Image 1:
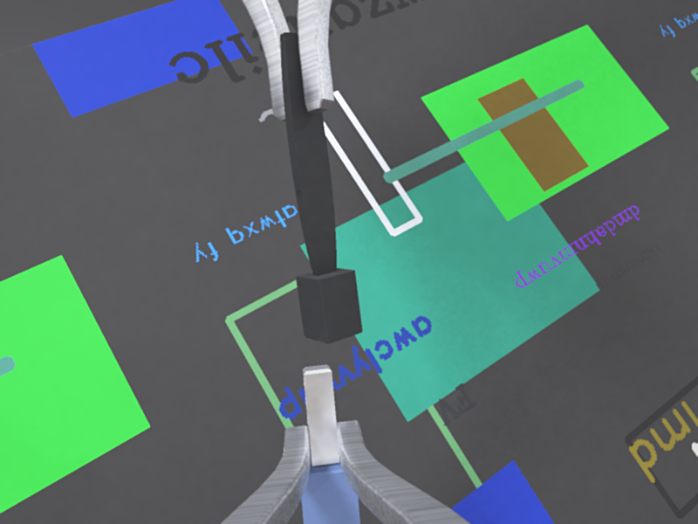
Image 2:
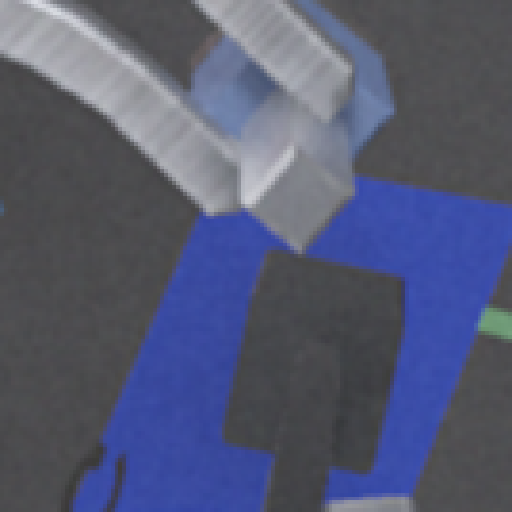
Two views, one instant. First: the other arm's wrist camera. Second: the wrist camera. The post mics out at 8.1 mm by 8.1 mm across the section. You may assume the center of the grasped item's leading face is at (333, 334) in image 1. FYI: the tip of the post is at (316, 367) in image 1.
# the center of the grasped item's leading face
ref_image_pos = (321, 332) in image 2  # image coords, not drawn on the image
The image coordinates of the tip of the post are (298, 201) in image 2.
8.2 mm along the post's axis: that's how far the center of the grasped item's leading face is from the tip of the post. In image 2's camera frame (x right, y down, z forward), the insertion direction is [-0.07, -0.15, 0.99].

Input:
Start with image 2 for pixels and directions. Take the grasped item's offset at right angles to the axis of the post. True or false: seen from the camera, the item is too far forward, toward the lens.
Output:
False
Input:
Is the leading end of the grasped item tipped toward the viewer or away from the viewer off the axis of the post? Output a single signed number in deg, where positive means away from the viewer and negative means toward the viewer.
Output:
8
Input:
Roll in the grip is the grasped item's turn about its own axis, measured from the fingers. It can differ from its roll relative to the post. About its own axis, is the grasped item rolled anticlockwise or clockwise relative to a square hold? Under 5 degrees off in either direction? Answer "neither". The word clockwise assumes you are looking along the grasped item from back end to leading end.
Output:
Clockwise
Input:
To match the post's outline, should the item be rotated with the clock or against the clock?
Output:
with
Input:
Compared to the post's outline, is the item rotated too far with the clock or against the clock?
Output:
against
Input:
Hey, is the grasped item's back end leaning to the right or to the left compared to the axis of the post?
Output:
Left
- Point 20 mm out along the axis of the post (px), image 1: (310, 301)
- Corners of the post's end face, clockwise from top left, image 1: (305, 367), (326, 364), (328, 368), (306, 371)
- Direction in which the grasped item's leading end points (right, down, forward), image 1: [0.12, 0.98, 0.16]
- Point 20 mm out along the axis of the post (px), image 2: (303, 269)
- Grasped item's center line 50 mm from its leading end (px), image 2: (295, 480)
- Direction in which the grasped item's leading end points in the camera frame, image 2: [0.00, -0.02, 1.00]
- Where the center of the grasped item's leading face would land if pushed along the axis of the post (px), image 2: (318, 302)
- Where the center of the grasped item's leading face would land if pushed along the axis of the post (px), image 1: (335, 360)
